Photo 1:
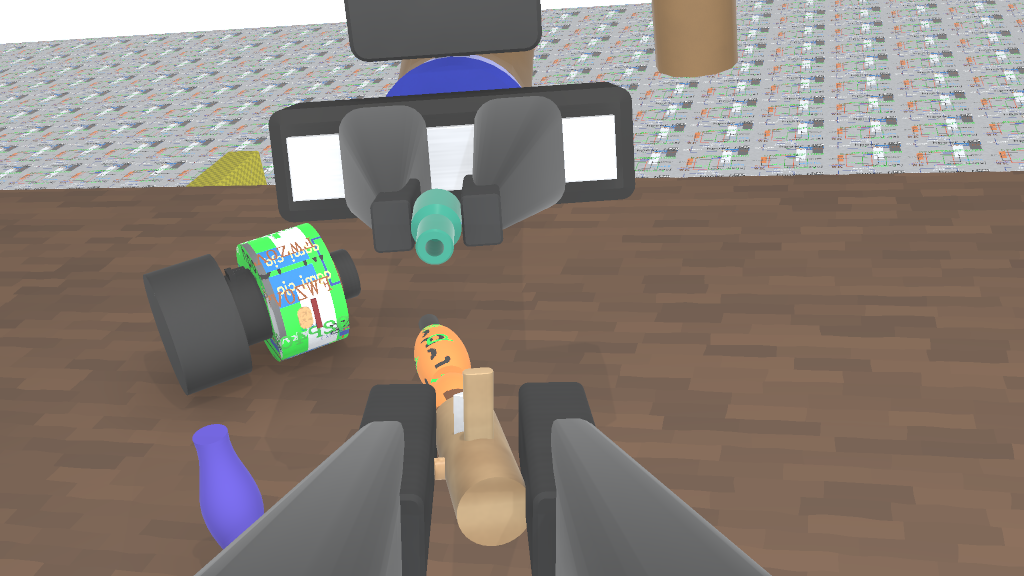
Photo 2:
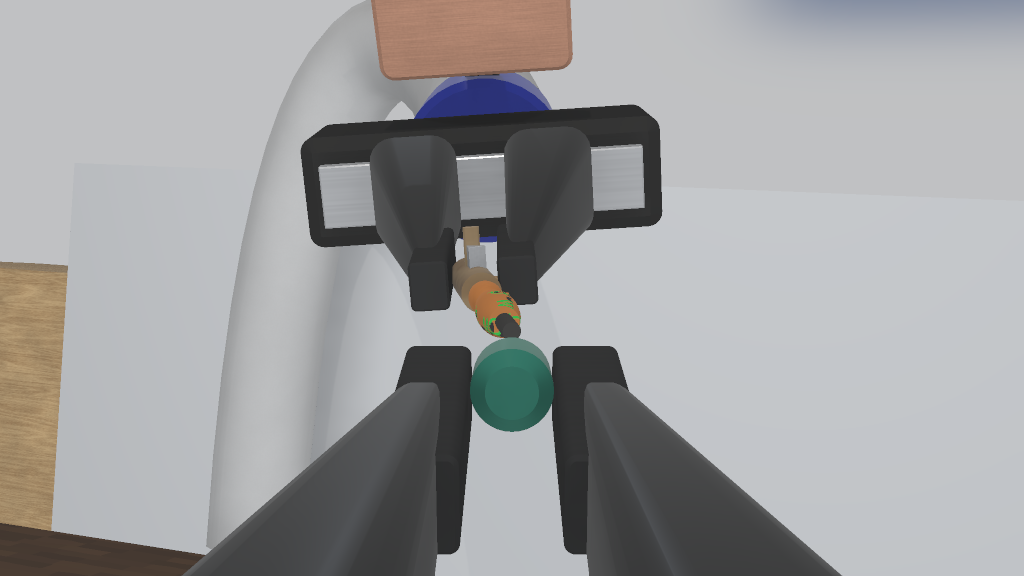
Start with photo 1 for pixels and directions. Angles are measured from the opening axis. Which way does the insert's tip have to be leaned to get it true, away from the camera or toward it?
Toward
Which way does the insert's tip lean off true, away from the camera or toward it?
Away
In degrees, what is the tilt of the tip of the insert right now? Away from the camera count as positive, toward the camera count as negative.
+6°
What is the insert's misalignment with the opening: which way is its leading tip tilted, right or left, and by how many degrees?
Left, 8 degrees
